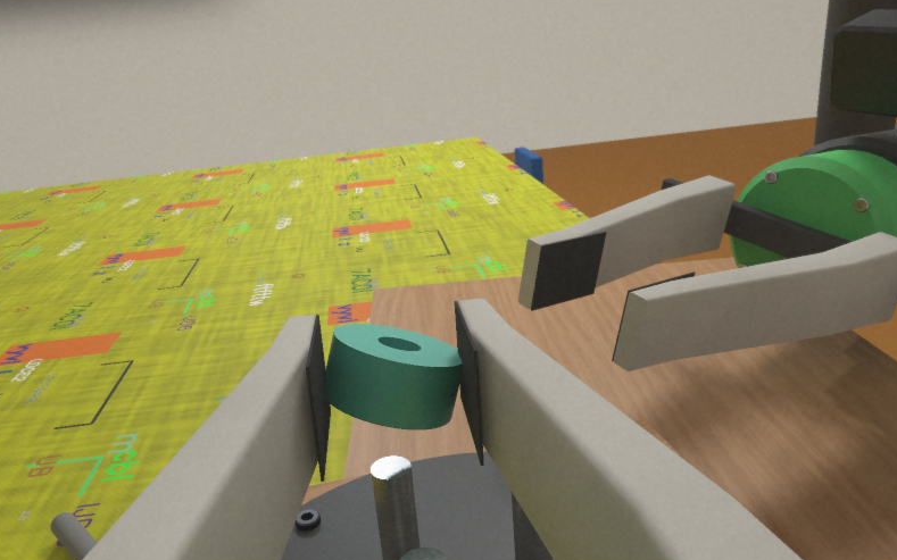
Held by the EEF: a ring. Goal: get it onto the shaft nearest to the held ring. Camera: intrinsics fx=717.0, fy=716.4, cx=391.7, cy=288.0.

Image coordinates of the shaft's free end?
[390, 467]
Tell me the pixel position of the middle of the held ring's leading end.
[386, 403]
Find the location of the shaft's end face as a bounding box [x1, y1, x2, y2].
[370, 456, 410, 479]
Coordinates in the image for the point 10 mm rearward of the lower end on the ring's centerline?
[396, 358]
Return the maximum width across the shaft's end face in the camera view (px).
41
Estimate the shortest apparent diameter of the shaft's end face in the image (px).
23
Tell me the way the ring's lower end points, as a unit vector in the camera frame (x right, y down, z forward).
[-0.20, 0.96, 0.17]
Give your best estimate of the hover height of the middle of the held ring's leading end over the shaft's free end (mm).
13
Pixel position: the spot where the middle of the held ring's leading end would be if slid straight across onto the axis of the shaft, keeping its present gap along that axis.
[384, 413]
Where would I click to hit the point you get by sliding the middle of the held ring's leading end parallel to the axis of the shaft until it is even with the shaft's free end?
[393, 456]
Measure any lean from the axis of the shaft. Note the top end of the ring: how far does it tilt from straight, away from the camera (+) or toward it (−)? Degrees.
8°
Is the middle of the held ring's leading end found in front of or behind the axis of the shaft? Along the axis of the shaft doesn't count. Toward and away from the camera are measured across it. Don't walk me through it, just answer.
behind
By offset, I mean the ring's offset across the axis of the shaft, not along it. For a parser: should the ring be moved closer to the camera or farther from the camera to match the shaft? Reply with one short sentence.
It should be moved closer to the camera.
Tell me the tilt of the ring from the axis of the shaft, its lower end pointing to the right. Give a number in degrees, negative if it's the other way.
-18
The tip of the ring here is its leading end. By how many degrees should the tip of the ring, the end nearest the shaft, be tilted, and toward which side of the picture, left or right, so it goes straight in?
18° to the right
